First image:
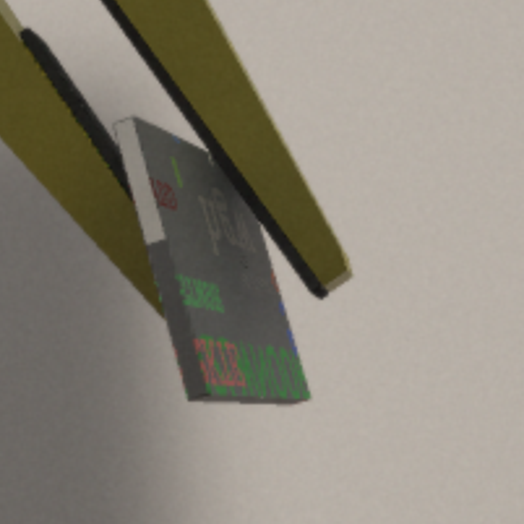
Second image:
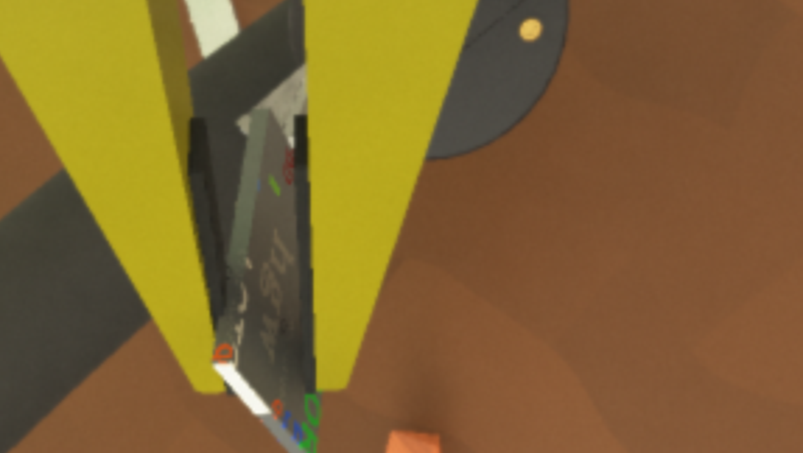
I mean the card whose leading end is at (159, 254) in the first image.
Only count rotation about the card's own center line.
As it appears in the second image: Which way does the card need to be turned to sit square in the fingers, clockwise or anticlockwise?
Clockwise
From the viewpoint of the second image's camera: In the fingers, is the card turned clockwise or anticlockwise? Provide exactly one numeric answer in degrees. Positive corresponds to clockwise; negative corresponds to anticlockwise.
-19
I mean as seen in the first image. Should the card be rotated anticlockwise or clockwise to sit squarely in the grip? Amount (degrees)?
Anticlockwise, 19°
